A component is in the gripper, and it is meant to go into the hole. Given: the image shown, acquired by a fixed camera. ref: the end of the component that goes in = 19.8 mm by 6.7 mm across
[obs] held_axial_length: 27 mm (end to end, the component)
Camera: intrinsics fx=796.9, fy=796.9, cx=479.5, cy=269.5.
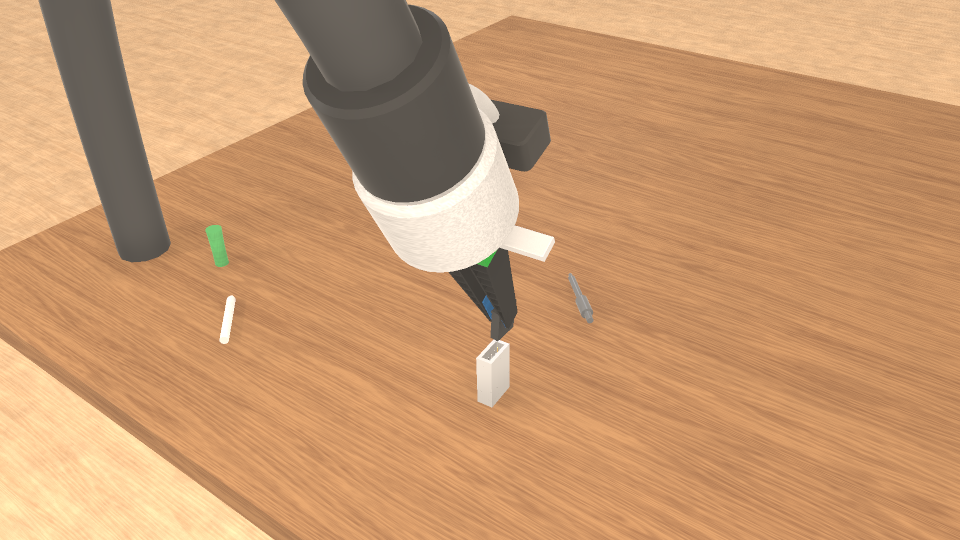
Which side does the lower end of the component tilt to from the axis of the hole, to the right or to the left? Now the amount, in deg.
Left, 4°
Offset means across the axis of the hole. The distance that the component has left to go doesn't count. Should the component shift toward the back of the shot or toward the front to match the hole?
Toward the front
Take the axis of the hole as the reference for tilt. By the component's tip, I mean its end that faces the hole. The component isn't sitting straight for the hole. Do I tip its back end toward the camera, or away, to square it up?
Away
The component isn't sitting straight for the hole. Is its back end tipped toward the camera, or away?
Toward
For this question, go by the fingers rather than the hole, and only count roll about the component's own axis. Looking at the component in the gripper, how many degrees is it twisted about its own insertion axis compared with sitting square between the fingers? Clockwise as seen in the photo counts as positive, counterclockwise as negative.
5°
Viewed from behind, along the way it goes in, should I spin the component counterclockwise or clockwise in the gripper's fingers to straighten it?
counterclockwise
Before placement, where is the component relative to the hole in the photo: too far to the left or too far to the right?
It's too far to the right.
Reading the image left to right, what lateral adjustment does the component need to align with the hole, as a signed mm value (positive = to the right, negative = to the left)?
-6.6 mm
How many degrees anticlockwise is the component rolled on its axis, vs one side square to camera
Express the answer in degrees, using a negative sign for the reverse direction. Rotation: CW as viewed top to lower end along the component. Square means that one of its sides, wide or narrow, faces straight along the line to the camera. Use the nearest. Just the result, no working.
-32
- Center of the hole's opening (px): [493, 350]
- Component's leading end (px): [501, 332]
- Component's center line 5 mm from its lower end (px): [502, 327]
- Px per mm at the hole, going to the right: 1.4
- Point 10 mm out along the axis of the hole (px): [492, 340]
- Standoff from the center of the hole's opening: 5.5 mm
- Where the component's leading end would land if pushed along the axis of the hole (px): [501, 338]
